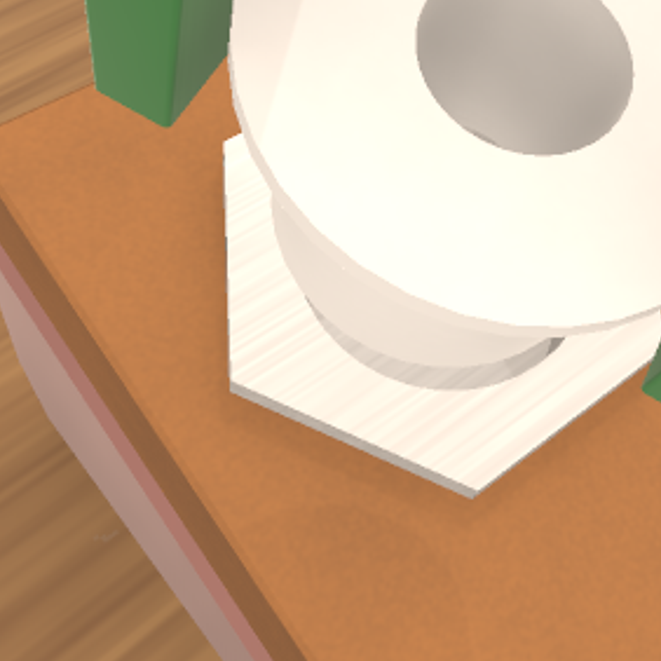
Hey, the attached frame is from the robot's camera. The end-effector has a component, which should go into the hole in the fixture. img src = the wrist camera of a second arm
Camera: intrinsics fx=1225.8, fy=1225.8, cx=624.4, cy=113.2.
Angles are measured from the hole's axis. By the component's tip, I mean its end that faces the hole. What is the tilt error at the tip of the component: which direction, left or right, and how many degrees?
Left, 4°
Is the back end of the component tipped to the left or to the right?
right
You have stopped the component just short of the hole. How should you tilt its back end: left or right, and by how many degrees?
Left, 4°
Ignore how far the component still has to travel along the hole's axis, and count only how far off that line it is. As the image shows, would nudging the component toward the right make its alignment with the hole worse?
No
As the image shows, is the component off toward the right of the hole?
No
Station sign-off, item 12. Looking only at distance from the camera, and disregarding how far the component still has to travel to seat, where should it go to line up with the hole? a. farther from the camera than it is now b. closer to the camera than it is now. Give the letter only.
a
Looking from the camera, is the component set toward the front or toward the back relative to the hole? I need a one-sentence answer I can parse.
It is set toward the front.
